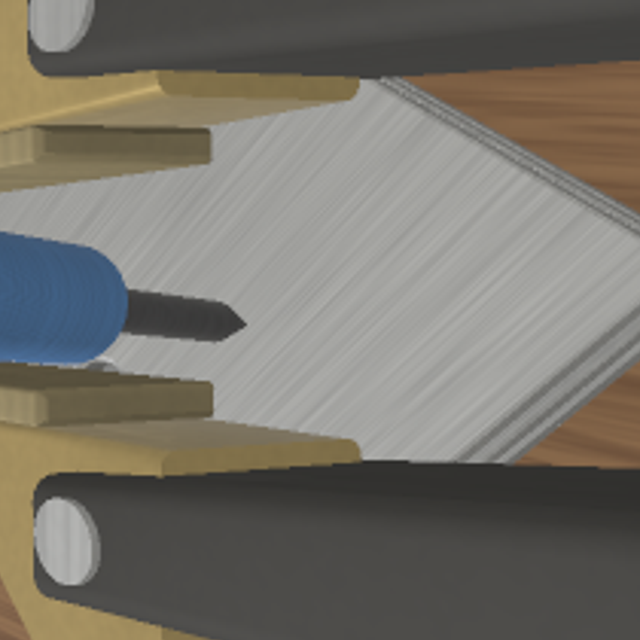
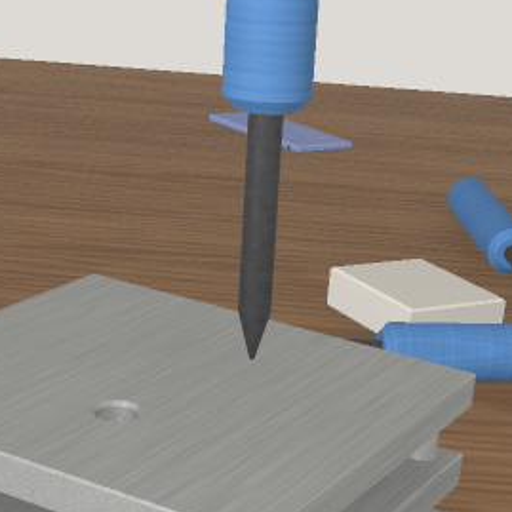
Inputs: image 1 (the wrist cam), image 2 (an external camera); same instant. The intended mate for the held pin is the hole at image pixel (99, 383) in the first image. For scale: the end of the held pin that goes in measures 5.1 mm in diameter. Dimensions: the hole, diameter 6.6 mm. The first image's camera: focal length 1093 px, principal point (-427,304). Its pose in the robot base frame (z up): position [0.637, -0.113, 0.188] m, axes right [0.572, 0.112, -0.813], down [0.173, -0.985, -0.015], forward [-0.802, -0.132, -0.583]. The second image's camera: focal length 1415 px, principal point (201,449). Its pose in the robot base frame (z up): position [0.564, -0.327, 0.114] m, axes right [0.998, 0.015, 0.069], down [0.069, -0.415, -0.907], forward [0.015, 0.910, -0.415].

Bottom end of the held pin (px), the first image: (243,324)
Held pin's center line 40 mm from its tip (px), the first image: (65,304)
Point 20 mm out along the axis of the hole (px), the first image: (20,386)
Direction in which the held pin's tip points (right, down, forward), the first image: [0.82, 0.07, 0.57]
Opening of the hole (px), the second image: (116,410)
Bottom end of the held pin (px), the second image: (251,358)
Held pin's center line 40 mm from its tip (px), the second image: (267,91)
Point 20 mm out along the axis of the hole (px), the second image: (122,279)
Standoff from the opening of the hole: 4.9 mm
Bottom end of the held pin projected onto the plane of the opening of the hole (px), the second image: (249,388)
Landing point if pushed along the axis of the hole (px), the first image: (260,325)
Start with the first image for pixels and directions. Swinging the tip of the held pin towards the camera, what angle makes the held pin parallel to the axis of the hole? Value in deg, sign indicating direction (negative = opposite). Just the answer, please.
-0.9
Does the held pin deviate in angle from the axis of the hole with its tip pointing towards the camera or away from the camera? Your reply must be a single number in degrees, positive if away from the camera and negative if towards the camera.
-0.9
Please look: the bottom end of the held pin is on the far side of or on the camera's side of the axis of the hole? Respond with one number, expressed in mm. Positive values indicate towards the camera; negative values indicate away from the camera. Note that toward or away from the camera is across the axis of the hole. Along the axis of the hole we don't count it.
22.0
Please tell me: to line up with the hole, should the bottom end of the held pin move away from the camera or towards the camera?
Away
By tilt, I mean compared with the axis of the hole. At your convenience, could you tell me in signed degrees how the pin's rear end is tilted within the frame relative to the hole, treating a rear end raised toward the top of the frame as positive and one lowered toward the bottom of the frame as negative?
+3.0°
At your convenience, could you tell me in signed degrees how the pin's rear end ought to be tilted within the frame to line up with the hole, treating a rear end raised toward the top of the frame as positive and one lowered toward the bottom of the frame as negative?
-3.0°
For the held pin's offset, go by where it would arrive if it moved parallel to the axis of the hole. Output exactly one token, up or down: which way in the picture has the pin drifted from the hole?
up
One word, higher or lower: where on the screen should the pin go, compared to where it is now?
lower
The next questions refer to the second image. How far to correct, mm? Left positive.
19.6 mm
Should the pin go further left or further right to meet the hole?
left
